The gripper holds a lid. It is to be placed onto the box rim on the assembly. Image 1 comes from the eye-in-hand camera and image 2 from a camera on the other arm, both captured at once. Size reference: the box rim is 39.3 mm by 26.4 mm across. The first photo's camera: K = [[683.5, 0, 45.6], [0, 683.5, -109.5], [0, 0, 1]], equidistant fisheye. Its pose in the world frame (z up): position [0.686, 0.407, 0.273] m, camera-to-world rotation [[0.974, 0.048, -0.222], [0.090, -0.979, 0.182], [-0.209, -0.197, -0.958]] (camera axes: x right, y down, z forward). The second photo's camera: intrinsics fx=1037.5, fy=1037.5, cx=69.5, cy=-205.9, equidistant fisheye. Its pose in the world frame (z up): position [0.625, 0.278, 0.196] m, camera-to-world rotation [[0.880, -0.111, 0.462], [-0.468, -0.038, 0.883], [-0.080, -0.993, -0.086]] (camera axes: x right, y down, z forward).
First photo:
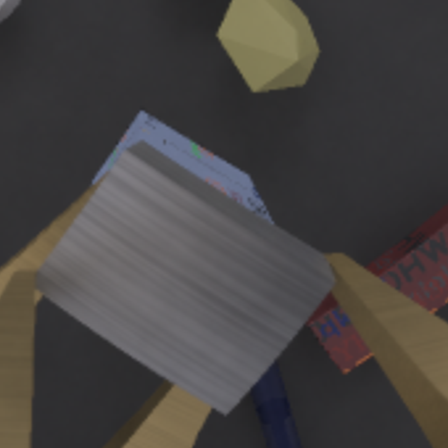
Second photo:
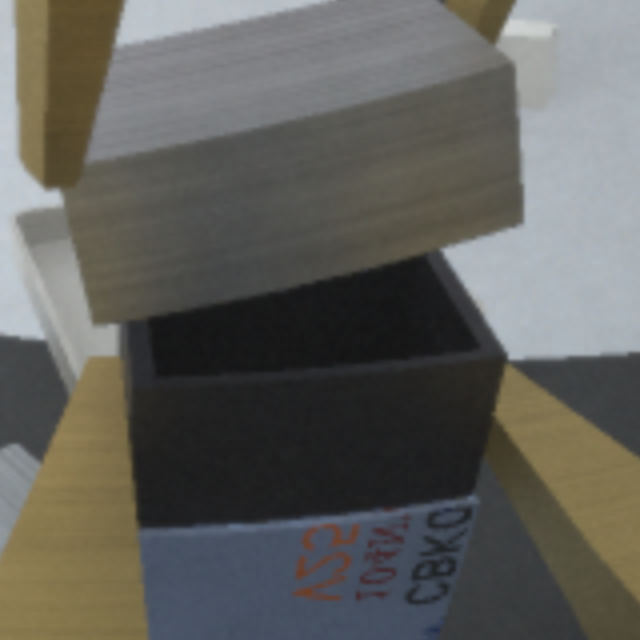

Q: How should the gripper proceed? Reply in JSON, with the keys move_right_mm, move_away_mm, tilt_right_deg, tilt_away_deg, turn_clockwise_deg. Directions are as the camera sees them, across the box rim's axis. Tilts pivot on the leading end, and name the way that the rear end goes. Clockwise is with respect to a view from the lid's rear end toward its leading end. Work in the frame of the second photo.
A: {"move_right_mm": 2.9, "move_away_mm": -4.8, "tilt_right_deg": 11, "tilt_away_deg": 2, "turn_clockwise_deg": 0}

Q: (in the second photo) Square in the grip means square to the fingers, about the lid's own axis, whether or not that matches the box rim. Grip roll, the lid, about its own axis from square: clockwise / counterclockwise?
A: Clockwise

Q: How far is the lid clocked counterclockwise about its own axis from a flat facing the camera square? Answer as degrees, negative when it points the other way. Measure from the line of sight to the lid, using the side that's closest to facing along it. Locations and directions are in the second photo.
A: +7
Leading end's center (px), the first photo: (189, 262)
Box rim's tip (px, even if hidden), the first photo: (178, 268)
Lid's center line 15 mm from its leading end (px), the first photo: (180, 283)
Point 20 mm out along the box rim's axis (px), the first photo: (182, 308)
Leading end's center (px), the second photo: (285, 212)
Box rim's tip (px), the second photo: (302, 307)
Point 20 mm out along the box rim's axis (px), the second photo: (318, 149)
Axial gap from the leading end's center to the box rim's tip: 9.6 mm
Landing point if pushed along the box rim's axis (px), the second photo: (279, 283)
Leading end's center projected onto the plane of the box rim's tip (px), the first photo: (187, 245)

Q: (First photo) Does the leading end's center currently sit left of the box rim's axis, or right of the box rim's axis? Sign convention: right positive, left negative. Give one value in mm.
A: +2.2

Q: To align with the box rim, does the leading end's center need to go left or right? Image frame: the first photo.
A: Left
